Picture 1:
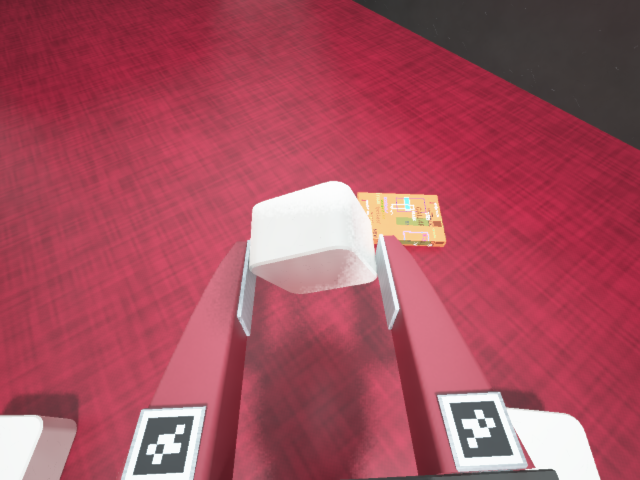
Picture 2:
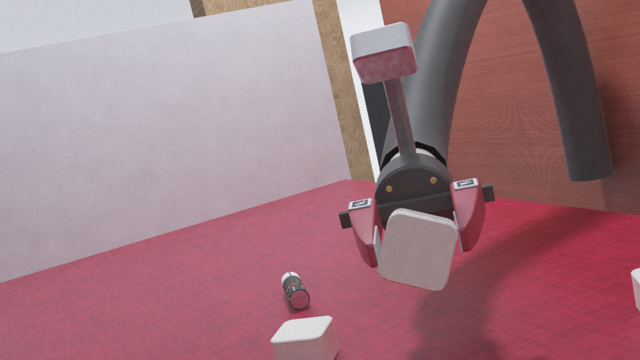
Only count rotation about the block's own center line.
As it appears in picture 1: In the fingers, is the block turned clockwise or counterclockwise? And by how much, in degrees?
counterclockwise, 23.7 degrees
